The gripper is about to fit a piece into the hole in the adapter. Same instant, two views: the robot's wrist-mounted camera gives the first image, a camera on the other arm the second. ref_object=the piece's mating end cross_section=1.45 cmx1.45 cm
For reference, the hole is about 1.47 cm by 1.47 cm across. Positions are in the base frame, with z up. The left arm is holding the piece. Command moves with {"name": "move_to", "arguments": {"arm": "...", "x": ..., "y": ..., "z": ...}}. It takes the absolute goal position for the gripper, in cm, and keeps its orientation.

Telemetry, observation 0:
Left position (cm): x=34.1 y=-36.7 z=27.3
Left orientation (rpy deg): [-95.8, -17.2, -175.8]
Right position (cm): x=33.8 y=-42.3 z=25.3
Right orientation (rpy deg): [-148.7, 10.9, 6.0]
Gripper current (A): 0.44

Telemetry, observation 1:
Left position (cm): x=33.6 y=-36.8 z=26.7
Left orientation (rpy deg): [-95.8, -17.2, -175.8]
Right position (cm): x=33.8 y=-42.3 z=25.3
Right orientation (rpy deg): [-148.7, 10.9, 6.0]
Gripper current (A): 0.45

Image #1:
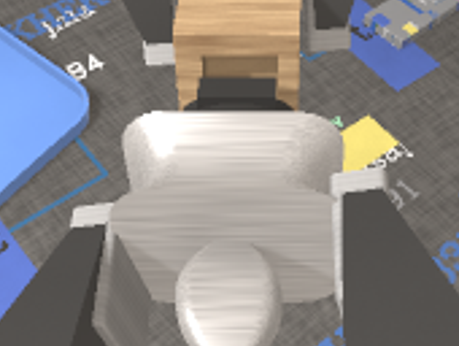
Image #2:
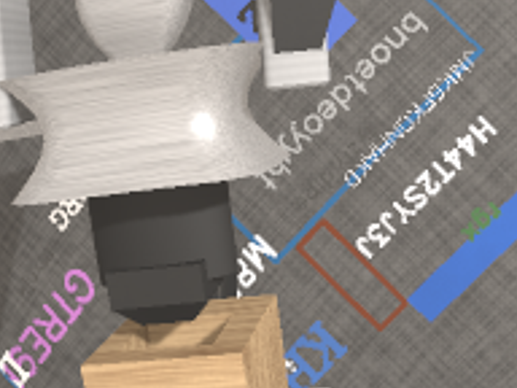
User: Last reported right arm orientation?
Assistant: [-148.7, 10.9, 6.0]

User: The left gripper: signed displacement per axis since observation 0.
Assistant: x=-0.5 y=-0.1 z=-0.6
